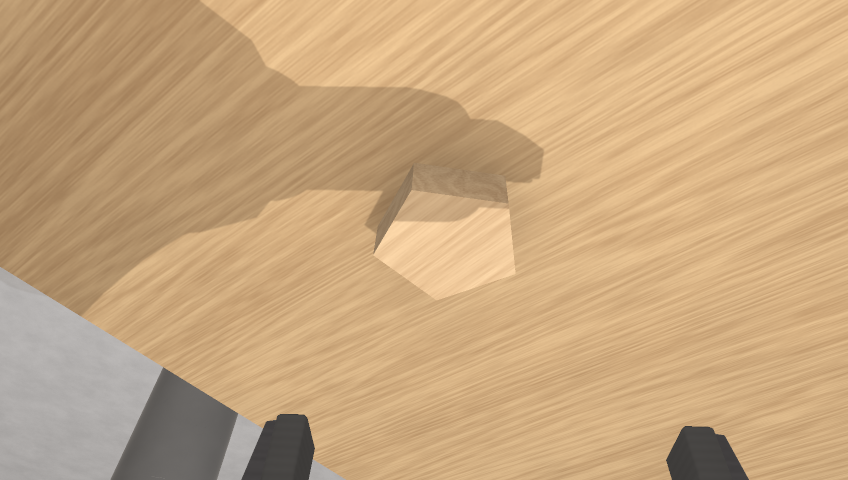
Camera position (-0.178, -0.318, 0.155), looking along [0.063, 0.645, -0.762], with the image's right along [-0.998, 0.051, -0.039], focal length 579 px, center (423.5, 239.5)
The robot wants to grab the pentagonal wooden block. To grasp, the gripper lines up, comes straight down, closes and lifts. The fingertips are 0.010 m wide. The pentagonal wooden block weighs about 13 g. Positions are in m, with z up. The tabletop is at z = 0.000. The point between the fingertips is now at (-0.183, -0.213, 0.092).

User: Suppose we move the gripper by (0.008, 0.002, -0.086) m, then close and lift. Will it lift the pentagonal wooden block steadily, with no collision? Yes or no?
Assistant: Yes

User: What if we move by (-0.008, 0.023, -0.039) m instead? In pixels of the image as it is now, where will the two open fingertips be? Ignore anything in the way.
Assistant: (381, 349) and (643, 356)
